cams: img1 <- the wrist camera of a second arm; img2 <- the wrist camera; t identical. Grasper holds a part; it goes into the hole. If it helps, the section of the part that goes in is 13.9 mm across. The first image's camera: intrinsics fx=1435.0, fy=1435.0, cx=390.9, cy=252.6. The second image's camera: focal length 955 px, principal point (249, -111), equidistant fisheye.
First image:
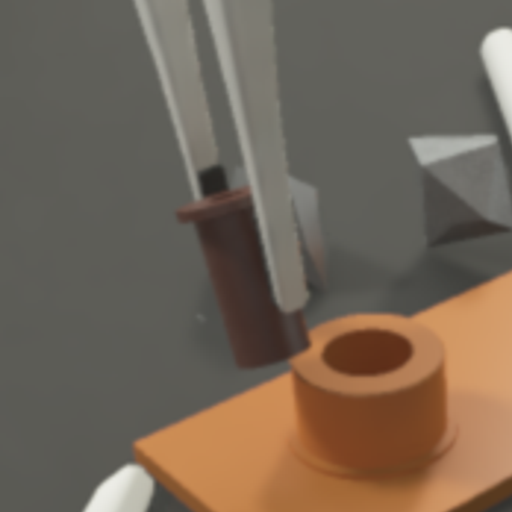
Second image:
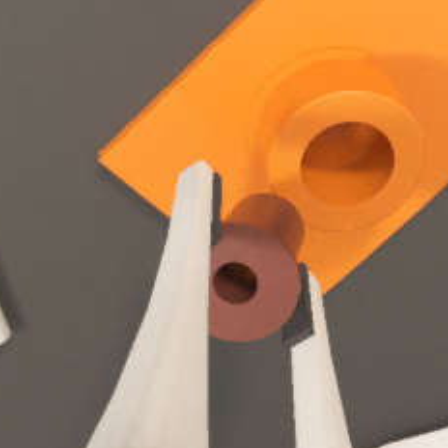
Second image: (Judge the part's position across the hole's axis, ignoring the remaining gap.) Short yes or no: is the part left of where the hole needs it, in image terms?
Yes
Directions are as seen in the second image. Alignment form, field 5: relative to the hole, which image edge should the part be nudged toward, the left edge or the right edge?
Right edge
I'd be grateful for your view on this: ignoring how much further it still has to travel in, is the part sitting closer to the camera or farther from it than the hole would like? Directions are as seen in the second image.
farther
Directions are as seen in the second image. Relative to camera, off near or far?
Far
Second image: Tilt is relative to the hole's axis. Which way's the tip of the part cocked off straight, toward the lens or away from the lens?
Away
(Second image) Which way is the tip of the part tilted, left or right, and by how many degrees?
Right, 10 degrees
